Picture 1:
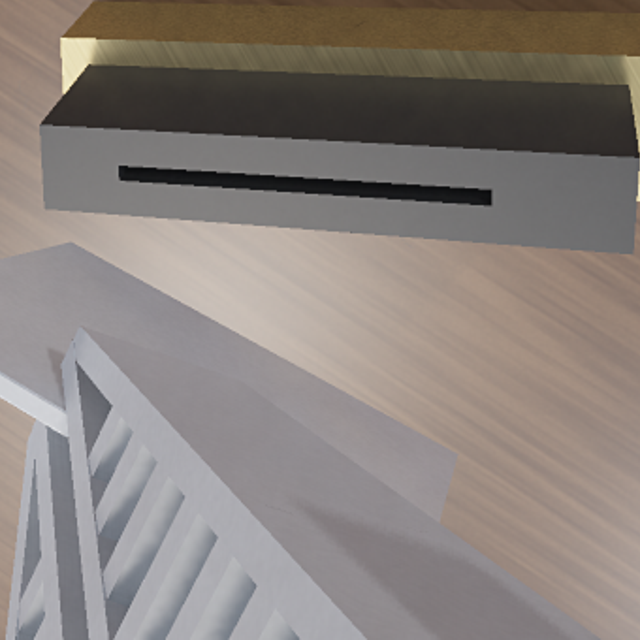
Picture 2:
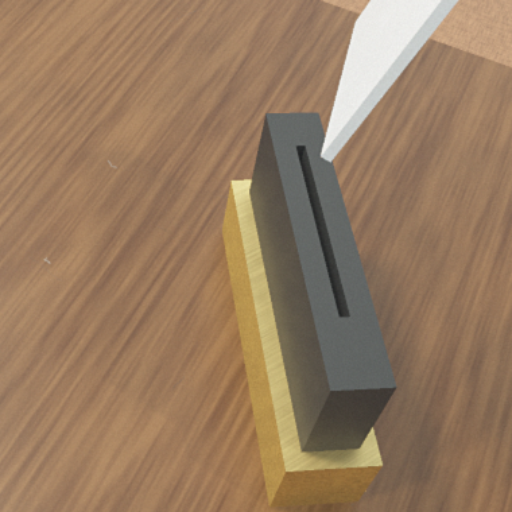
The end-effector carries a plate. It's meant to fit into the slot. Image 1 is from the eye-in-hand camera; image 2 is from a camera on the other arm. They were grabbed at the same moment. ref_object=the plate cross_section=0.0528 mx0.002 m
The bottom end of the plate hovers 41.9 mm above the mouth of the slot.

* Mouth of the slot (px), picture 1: (296, 184)
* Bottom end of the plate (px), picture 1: (251, 349)
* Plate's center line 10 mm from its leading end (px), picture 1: (236, 360)
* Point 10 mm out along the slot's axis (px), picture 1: (287, 211)
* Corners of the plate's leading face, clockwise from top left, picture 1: (73, 242), (456, 452), (448, 467), (66, 256)
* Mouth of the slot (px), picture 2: (321, 225)
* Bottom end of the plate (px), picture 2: (343, 85)
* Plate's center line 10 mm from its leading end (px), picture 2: (374, 44)
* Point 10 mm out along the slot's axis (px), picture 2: (330, 196)
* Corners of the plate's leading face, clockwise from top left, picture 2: (355, 23), (362, 28), (330, 162), (320, 156)
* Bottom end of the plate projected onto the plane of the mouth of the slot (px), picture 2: (300, 225)
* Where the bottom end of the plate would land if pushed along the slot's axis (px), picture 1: (296, 215)

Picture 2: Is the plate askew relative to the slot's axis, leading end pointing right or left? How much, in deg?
18° left

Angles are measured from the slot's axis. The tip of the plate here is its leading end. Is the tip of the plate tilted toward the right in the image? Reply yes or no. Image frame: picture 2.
no

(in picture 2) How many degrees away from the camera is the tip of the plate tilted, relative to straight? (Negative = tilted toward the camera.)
-10°

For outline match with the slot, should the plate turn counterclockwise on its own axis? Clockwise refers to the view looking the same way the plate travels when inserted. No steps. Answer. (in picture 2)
Yes

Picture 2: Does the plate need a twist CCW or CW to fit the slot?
It needs a 23° twist CCW.

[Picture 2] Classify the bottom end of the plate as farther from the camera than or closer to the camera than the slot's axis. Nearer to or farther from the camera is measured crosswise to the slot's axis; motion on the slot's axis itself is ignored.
Closer

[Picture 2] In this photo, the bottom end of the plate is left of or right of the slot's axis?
Left

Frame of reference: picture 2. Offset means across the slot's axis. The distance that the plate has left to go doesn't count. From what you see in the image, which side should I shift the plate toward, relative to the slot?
The right

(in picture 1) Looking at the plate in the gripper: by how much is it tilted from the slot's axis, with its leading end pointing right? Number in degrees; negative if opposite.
7

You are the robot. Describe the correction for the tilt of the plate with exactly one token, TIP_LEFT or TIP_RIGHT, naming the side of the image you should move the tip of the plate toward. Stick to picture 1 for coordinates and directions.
TIP_LEFT
